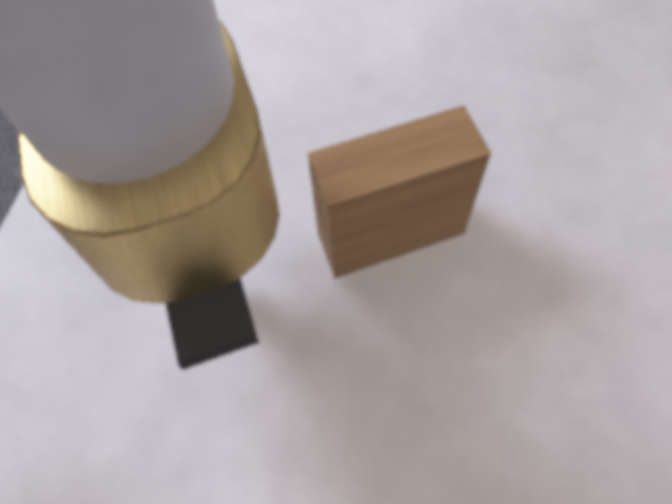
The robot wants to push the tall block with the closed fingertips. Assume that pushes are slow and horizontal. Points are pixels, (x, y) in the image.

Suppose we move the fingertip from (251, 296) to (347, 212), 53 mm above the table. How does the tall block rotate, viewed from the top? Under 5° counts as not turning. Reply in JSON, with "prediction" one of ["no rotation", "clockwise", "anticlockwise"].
{"prediction": "no rotation"}
